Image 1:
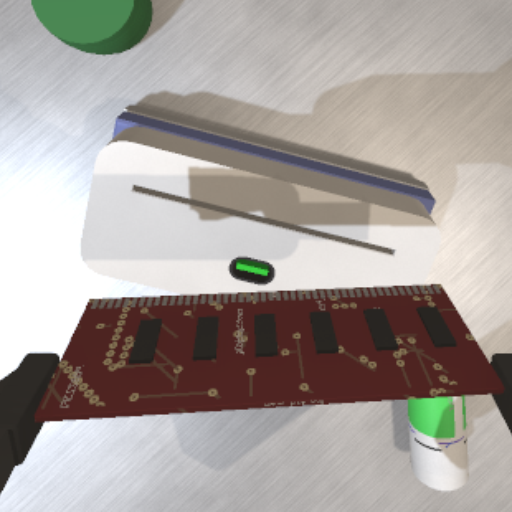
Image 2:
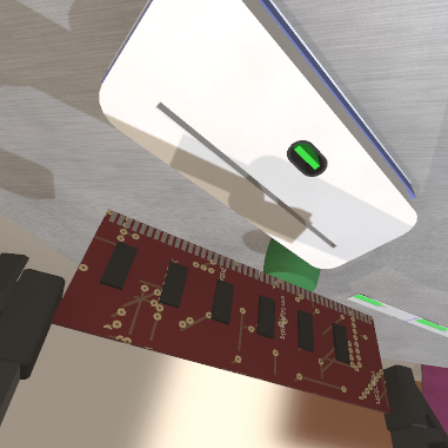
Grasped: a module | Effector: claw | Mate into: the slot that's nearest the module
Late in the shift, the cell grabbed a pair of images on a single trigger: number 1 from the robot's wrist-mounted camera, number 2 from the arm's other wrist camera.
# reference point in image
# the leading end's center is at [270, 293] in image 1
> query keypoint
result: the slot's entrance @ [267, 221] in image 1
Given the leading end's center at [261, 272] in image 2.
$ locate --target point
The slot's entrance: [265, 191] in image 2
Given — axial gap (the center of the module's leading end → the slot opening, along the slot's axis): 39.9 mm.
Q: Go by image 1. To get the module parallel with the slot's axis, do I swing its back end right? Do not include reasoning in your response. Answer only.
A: no
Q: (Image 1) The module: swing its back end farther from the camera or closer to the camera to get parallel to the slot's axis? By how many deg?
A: closer, 1°
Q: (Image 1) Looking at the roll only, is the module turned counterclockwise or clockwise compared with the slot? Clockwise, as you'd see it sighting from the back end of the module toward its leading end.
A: counterclockwise
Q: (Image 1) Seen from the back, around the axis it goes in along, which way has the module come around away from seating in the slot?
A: Counterclockwise
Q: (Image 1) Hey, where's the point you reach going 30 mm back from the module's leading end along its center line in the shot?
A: [277, 386]
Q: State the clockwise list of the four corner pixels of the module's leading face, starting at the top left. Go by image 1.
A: [99, 298], [432, 283], [431, 288], [99, 303]
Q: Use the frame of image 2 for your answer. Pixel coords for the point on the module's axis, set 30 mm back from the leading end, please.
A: [255, 361]
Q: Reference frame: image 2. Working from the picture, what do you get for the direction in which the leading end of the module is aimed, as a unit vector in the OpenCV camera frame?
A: [0.05, -0.77, 0.63]
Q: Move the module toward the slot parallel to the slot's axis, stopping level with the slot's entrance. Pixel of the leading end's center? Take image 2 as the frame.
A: [260, 190]
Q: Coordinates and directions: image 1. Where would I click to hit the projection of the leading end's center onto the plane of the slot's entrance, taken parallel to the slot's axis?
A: [272, 220]
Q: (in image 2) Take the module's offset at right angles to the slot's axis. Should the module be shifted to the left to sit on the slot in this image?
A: No
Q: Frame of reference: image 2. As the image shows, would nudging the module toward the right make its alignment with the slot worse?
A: No
